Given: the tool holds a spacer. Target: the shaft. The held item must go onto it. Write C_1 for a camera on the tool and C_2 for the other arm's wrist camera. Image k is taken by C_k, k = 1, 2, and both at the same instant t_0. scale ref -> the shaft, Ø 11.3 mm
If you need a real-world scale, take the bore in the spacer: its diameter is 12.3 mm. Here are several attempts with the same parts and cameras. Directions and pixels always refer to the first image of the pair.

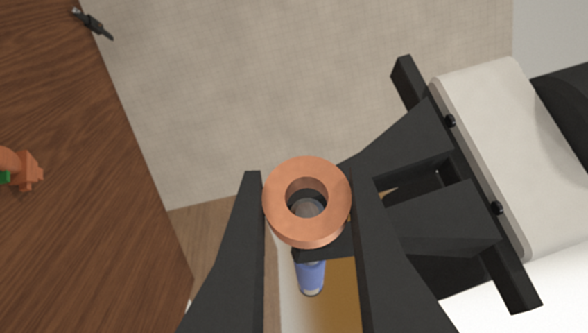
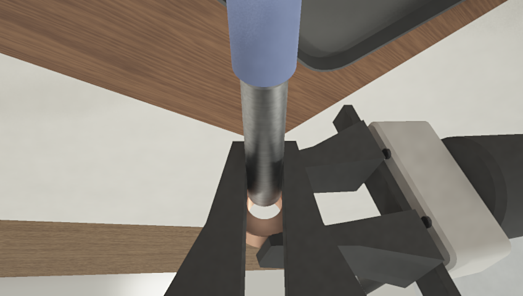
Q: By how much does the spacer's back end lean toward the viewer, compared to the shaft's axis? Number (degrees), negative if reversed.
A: 0

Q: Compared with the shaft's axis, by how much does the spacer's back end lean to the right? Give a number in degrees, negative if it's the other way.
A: 0

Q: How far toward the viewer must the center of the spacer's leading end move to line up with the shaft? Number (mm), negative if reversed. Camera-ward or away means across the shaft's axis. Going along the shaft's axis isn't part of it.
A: 0.0

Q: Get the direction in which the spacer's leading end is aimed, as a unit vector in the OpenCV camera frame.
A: [0.04, 0.37, 0.93]

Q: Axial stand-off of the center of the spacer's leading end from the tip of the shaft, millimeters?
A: 6.1 mm

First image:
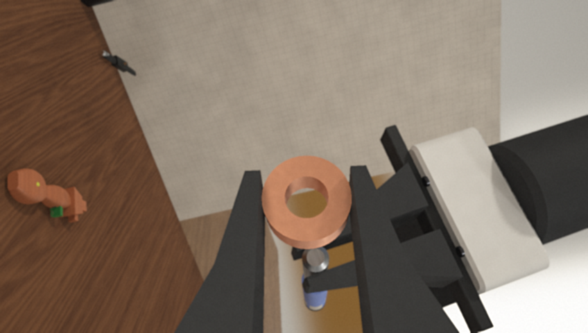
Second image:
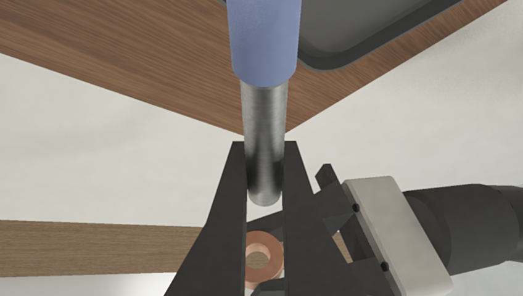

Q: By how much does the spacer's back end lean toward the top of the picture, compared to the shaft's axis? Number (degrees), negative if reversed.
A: 0

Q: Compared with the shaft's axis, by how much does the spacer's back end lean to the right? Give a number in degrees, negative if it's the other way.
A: 0

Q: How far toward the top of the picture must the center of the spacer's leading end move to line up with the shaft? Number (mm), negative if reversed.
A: -2.9

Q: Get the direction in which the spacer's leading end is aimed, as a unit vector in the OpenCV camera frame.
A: [0.04, 0.37, 0.93]

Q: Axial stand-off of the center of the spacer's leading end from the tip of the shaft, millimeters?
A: 60.2 mm

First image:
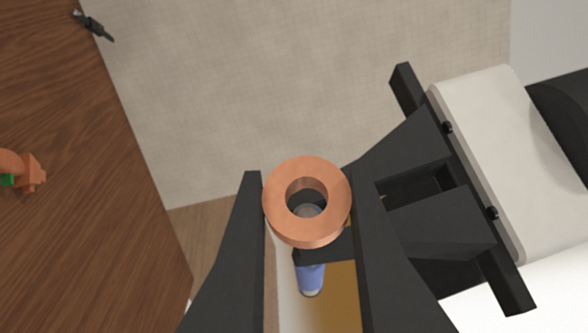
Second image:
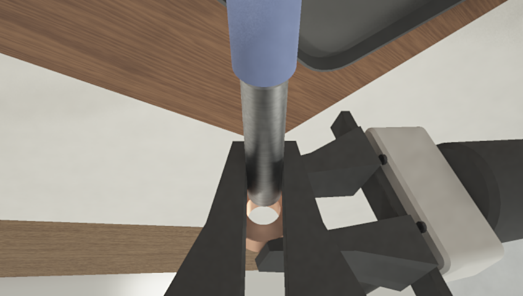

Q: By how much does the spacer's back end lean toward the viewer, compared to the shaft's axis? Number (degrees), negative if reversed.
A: 0

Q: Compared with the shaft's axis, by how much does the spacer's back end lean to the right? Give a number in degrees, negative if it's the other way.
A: 0

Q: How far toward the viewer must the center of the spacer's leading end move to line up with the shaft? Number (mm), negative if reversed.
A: 0.4

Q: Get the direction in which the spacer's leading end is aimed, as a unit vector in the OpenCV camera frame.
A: [0.04, 0.37, 0.93]

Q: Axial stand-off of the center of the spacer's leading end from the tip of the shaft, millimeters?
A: 10.6 mm

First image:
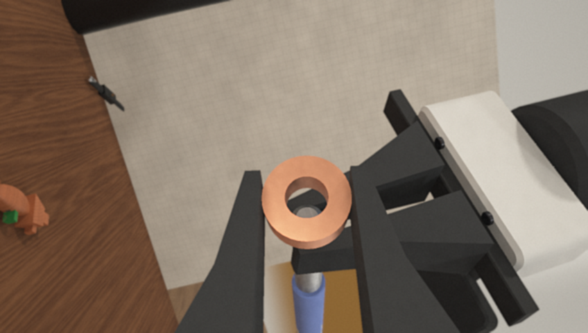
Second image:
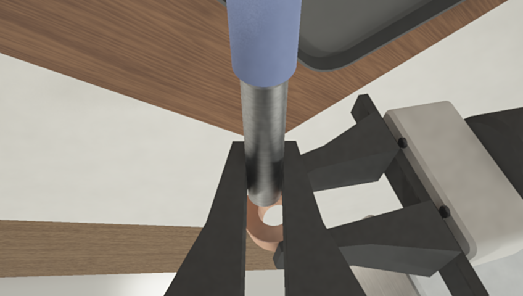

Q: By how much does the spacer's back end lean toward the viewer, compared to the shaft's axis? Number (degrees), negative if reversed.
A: 11

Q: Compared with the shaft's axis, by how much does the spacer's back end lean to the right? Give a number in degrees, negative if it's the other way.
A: 0

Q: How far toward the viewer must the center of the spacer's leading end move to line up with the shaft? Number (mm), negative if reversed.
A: -3.9

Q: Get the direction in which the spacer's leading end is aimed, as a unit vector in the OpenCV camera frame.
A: [0.04, 0.37, 0.93]

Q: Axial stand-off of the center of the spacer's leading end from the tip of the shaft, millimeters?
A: 13.8 mm

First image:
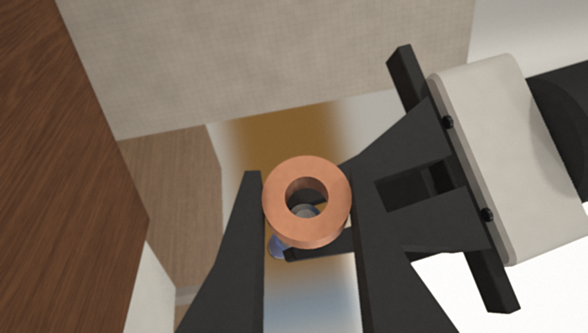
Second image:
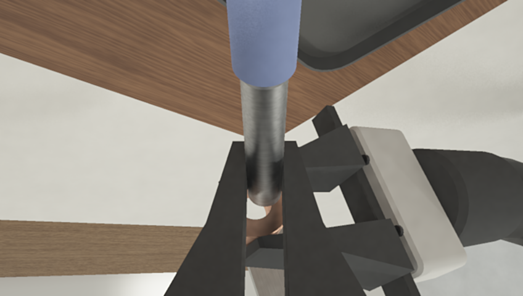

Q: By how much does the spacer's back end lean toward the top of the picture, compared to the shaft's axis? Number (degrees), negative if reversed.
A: 9

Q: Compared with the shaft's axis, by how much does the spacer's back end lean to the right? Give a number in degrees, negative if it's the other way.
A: -7

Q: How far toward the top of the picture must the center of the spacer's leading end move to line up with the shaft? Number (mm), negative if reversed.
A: -3.8

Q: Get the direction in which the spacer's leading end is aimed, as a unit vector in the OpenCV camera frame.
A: [0.04, 0.37, 0.93]

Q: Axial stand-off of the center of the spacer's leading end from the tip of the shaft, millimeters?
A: 3.3 mm
